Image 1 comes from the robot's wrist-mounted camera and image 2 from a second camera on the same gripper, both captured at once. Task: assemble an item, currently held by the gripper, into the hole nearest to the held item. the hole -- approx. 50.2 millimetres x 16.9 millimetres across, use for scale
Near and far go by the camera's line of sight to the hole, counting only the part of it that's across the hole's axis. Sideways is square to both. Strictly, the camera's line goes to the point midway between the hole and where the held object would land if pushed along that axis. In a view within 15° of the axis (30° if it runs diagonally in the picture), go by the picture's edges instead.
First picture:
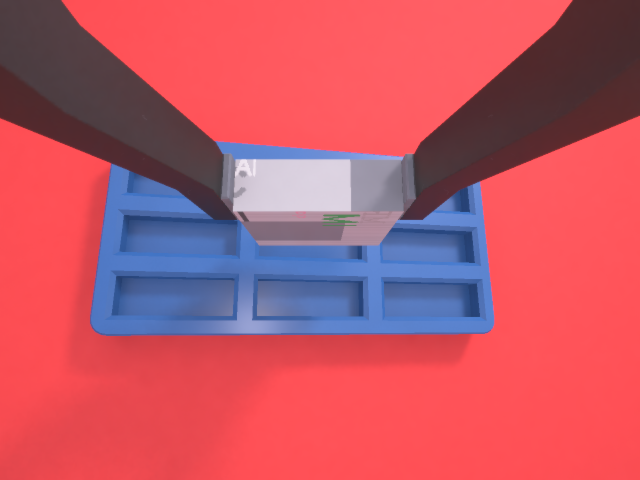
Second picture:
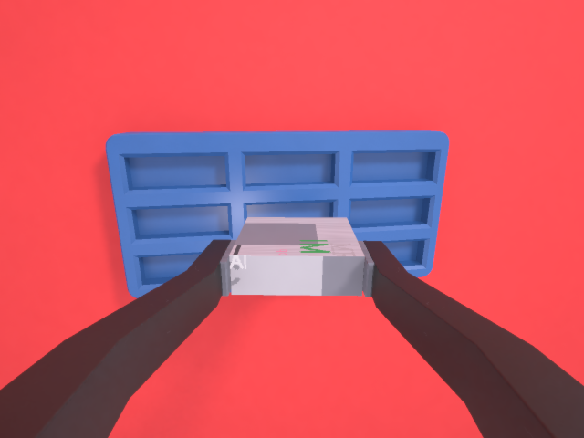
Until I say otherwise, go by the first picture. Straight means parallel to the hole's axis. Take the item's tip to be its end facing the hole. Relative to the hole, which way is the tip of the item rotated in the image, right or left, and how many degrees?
Right, 10.2 degrees
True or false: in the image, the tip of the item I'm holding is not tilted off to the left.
True
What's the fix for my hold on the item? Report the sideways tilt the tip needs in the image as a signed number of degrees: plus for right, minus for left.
-10.2°
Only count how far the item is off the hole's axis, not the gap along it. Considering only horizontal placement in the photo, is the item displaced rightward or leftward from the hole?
It's displaced leftward.
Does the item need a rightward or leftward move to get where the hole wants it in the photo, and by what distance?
Rightward, 1.2 mm
